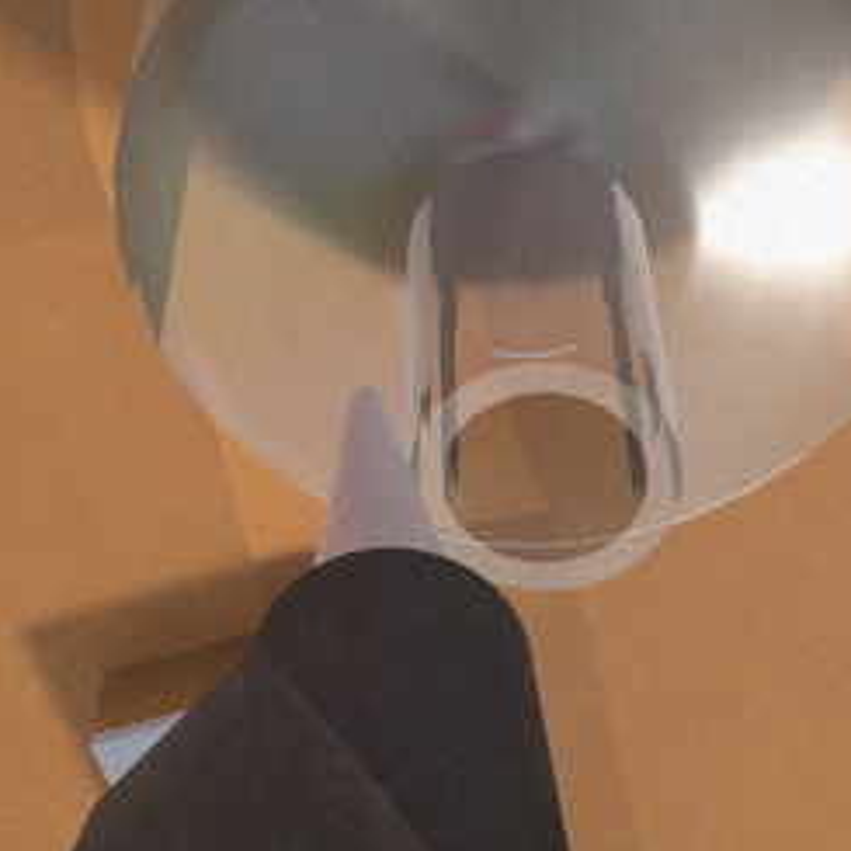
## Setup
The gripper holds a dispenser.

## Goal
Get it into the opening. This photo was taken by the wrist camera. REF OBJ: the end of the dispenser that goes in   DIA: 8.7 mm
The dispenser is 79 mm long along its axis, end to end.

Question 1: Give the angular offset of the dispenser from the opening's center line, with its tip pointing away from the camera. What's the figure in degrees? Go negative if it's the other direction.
5

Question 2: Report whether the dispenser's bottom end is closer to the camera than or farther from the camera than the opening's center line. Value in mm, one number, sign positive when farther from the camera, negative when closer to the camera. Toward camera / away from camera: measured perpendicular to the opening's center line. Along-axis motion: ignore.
-10

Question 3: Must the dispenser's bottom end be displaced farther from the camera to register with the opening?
Yes

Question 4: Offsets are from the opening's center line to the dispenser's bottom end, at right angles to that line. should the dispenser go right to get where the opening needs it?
yes

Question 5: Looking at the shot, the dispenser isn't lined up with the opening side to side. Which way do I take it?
Right

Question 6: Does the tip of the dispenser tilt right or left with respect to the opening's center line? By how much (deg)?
Left, 3°

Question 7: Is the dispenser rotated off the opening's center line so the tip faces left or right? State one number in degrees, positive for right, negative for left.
-3

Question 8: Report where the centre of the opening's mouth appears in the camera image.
[544, 479]

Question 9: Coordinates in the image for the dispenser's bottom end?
[364, 400]

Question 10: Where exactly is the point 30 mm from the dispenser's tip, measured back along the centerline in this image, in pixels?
[390, 670]

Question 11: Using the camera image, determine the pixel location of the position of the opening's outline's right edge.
[647, 478]

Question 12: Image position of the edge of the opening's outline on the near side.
[543, 392]

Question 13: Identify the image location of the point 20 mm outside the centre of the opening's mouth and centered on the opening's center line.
[560, 674]

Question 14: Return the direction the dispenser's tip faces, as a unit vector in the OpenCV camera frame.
[0.14, -0.36, 0.92]

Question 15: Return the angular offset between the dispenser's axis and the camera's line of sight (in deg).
25°

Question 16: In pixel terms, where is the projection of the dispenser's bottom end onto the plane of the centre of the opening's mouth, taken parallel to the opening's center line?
[366, 332]
